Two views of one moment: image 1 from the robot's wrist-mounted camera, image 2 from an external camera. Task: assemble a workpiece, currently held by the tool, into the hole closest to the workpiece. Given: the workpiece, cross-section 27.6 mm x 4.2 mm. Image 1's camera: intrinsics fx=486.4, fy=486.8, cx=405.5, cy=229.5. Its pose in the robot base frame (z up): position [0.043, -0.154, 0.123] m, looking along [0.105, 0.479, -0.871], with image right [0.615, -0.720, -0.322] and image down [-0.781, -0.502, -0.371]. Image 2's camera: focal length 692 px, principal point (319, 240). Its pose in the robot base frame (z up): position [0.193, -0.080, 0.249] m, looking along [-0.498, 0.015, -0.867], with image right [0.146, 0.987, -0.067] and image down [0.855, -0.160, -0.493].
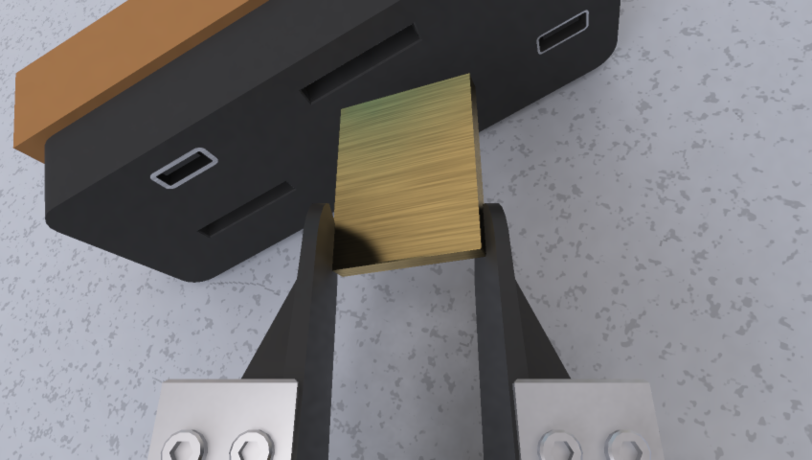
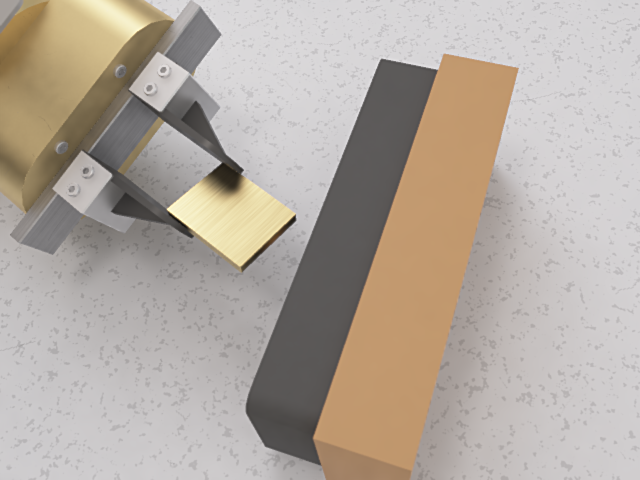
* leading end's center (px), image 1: (406, 97)
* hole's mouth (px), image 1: (360, 65)
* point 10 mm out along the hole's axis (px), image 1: (376, 96)
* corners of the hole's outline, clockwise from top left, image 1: (301, 90), (414, 24), (420, 39), (311, 103)
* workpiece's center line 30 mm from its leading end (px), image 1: (406, 234)
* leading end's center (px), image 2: (269, 243)
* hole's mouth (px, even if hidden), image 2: (315, 241)
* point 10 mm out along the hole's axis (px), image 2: (288, 234)
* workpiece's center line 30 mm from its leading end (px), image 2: (207, 196)
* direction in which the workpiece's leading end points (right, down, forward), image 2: [0.76, 0.55, -0.35]
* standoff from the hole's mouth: 14.8 mm
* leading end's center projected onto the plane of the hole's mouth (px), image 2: (310, 254)
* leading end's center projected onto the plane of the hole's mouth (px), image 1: (381, 51)

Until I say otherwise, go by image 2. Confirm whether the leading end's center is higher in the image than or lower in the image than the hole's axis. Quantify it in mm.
lower, 4.6 mm

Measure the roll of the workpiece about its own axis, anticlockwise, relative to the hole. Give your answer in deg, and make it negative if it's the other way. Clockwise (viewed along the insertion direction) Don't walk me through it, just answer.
+4

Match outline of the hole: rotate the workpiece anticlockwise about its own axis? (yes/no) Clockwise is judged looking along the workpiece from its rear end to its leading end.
no

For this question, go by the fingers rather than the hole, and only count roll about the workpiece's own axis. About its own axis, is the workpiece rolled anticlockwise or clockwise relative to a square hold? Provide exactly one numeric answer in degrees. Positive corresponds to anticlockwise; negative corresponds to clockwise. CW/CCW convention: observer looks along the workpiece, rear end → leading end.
+23

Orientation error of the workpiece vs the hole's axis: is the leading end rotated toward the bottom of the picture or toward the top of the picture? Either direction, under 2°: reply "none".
down

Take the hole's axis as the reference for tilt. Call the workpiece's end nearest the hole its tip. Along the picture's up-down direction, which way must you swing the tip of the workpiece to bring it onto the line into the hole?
Upward

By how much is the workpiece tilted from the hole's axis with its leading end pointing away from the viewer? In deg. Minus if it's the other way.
-9

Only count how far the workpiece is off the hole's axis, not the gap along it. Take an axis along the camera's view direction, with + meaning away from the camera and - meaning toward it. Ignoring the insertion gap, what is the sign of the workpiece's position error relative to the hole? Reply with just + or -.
-

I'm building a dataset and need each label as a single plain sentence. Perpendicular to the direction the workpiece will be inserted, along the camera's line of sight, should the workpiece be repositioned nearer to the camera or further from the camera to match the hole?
It should be repositioned further from the camera.

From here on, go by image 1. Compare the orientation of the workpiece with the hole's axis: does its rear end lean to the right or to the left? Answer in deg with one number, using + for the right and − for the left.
-22

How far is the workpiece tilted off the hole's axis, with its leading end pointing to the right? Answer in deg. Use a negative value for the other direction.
+22
